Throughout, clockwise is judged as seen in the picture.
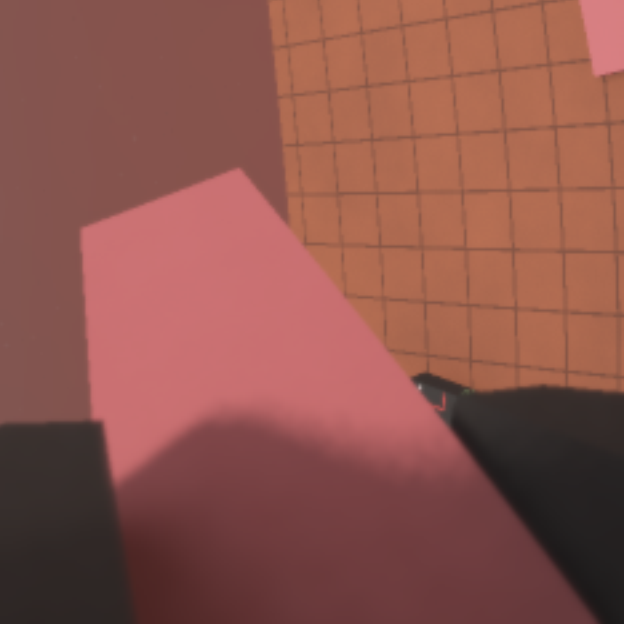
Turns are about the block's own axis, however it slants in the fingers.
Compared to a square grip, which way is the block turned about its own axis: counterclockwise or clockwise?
counterclockwise
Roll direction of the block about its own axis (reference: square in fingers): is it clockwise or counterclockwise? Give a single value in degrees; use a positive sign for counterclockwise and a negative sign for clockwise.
19
